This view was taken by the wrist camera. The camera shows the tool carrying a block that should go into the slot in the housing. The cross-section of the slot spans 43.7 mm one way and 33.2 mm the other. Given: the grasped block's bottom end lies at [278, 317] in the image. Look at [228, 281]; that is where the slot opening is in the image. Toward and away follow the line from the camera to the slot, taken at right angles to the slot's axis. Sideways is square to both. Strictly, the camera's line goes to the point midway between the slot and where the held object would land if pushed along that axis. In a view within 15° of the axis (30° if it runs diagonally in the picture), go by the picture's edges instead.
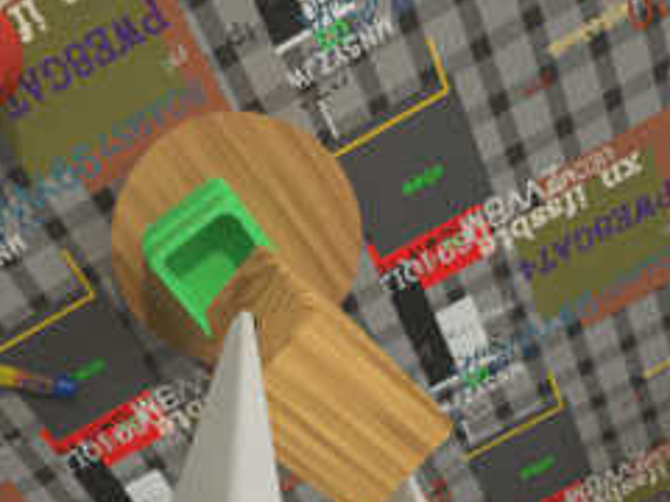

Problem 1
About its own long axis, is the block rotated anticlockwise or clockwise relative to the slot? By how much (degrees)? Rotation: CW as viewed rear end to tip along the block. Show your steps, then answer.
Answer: Across its tip, its midline runs from [248, 351] to [309, 282]
Matched to the slot, that would run from [241, 344] to [315, 289]
So it's rolled about 12° anticlockwise
So: 12° anticlockwise
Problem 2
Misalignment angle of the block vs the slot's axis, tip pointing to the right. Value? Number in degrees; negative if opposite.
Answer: 0
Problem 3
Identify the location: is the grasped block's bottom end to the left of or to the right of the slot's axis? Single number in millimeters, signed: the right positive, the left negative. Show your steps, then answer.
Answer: Tip at [278, 317], slot at [228, 281]
Gap along the axis ≈ 50.0 mm
Pushed straight in, it lands at [253, 276]
Its miss has a component of 23.5 px to the right
Scale that way ≈ 2.66 px/mm
Offset = 23.5 / 2.66 = 8.8 mm
So: 8.8
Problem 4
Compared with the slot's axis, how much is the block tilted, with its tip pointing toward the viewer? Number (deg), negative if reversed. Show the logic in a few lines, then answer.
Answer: Tip at [278, 317]
50 mm back along its center line: [309, 368]
If it were straight, that would be at [317, 378]
The difference has a component of 12.7 px toward the viewer
At about 3.64 px/mm, that's 12.7 / 3.64 = 3.5 mm
Its rear end leans asin(3.5 / 50) = 4° that way, so its tip points away from the viewer
So: -4
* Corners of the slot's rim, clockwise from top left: [157, 262], [229, 207], [296, 298], [228, 349]
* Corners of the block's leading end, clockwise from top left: [262, 240], [354, 321], [293, 387], [200, 312]
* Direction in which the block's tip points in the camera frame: [-0.11, -0.35, 0.93]
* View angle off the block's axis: 17°
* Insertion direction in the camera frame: [-0.15, -0.40, 0.90]
